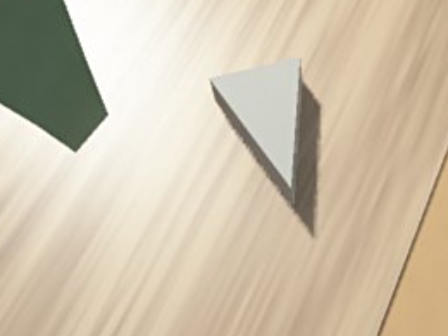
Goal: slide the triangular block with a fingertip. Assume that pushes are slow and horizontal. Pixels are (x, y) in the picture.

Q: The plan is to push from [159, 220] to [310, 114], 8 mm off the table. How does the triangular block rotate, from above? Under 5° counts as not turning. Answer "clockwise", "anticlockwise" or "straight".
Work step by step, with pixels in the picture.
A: In the picture, it goes mostly right.
The center of mass is at [268, 116].
The push's line passes below the center of mass.
Pushing right, below the center of mass, turns it counterclockwise.
Answer: anticlockwise
